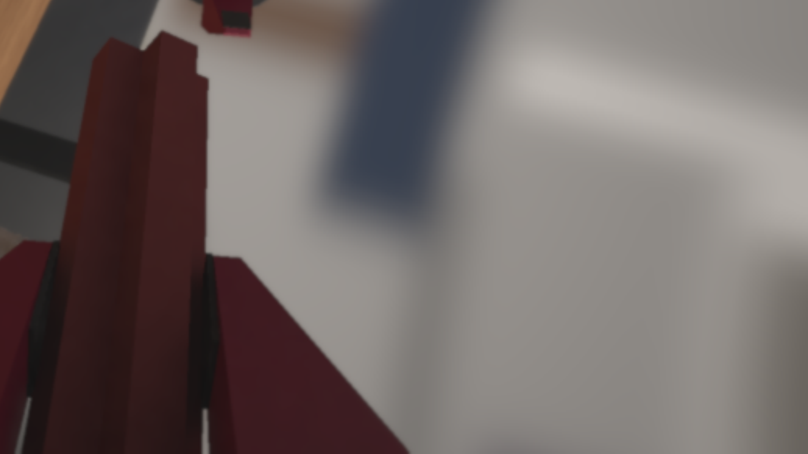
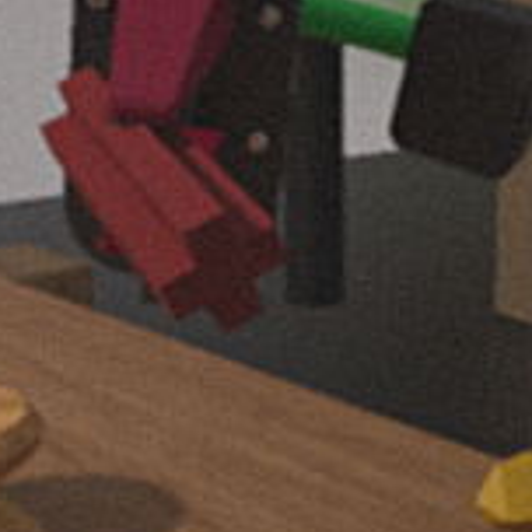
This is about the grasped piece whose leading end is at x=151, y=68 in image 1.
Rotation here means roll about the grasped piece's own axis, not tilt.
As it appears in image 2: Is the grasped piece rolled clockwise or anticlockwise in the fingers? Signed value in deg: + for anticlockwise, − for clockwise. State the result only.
25.7

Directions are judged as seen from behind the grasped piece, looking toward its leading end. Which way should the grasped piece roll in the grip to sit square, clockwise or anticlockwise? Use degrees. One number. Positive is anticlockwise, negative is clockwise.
25.7
